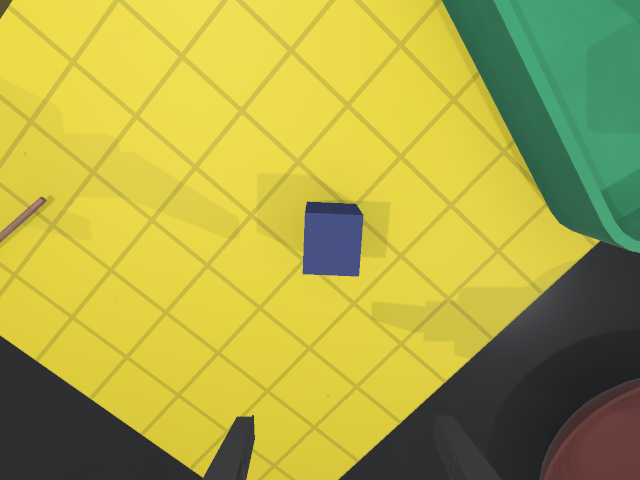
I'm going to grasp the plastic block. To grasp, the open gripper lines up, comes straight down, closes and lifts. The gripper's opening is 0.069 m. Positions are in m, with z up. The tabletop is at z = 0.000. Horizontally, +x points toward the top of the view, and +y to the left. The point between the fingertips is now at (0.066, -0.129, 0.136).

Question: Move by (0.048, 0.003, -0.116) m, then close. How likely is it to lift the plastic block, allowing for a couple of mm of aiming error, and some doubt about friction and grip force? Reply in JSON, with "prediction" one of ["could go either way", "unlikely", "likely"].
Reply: {"prediction": "likely"}
